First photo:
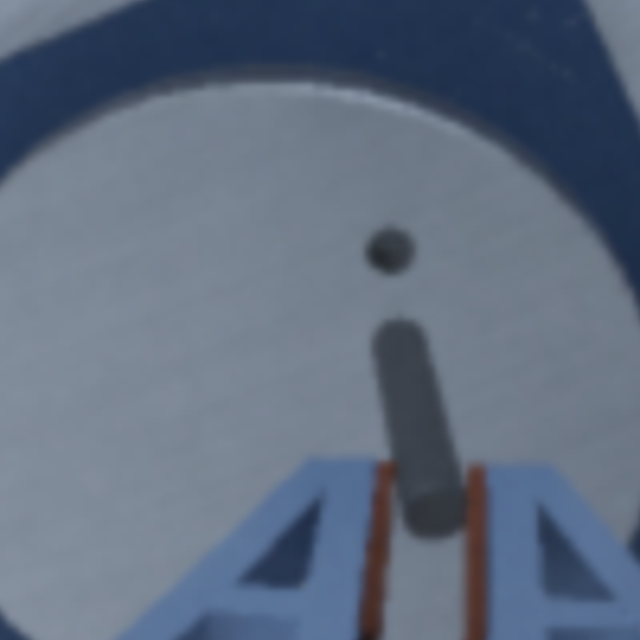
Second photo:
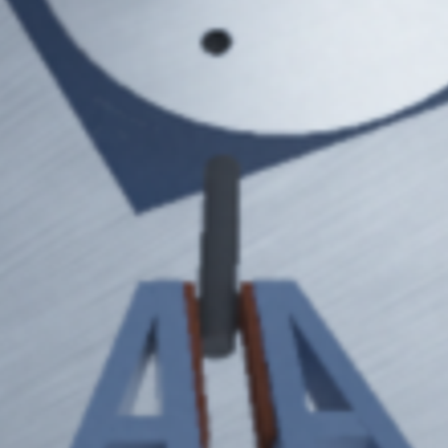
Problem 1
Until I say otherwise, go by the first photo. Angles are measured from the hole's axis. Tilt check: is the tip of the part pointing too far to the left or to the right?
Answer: left
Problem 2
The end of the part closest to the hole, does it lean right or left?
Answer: It leans left.
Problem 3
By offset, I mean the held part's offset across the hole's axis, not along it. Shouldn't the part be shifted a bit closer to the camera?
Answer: No
